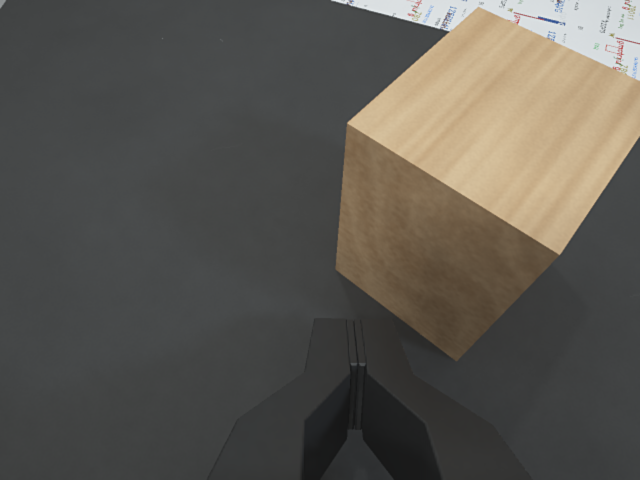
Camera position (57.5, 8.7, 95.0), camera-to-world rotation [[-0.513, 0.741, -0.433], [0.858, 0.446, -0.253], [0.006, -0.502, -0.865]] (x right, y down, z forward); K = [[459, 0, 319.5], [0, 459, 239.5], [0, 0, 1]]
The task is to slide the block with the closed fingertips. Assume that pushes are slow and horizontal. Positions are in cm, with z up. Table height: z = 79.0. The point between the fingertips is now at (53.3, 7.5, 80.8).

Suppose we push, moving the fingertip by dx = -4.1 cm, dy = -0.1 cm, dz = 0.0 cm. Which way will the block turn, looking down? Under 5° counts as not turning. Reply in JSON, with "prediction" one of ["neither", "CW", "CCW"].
{"prediction": "CW"}

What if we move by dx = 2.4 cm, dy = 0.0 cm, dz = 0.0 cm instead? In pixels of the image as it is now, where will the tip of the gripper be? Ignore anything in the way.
(312, 418)

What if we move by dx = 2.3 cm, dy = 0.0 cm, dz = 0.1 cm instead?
(313, 415)

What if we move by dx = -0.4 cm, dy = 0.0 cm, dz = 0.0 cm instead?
(358, 338)

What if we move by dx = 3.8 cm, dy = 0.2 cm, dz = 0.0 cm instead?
(291, 468)
